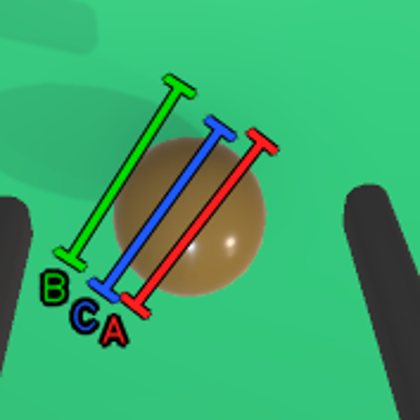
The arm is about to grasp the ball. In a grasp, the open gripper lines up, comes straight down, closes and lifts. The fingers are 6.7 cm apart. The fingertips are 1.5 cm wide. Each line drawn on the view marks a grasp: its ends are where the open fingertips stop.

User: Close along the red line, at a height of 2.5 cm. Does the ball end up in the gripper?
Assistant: Yes.
